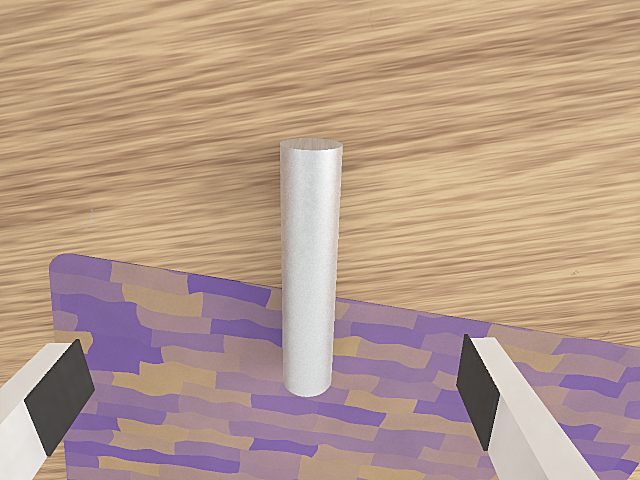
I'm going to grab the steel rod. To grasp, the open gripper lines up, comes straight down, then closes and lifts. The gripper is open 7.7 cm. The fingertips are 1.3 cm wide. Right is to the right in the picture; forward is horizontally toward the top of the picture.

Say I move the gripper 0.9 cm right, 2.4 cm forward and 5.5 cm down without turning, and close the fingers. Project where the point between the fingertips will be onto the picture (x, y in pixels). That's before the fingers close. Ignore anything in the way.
[317, 176]

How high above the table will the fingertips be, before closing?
0.6 cm

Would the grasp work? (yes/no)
yes

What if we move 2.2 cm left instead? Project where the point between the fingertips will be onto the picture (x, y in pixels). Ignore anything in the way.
[169, 362]

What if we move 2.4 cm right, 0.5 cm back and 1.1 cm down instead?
[379, 345]
